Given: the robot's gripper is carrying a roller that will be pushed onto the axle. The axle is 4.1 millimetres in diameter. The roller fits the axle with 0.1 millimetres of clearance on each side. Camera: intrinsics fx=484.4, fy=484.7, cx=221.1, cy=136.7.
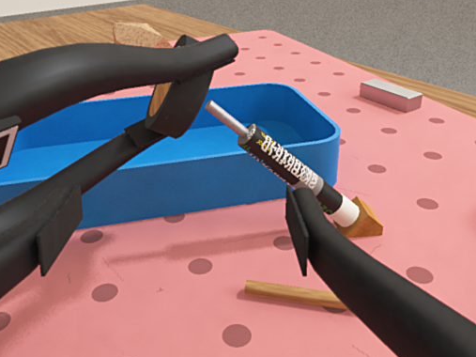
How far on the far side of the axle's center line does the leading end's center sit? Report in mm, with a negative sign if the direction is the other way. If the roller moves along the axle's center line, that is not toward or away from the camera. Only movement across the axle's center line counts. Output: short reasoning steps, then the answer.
Leading end at [194, 93], axle at [208, 104]
Gap along the axis ≈ 6.7 mm
Pushed straight on, it lands at [208, 104]
Its miss has a component of 0.0 px to the far side
Scale that way ≈ 0.73 px/mm
Offset = 0.0 / 0.73 = 0.0 mm
Answer: 0.0
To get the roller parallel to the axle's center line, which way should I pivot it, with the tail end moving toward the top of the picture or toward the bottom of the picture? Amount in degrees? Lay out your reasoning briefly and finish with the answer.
Leading end at [194, 93]
10 mm back along its center line: [169, 83]
If it were straight, that would be at [173, 77]
The difference has a component of 7.1 px toward the bottom of the picture
At about 2.74 px/mm, that's 7.1 / 2.74 = 2.6 mm
Its tail end leans asin(2.6 / 10) = 15° that way, so its leading end points toward the top of the picture
Answer: 15° up
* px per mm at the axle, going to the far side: 0.7
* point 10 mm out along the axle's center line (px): [187, 88]
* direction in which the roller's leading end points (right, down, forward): [0.88, 0.35, 0.31]
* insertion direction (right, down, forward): [0.75, 0.58, 0.33]
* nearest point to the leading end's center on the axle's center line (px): [194, 93]
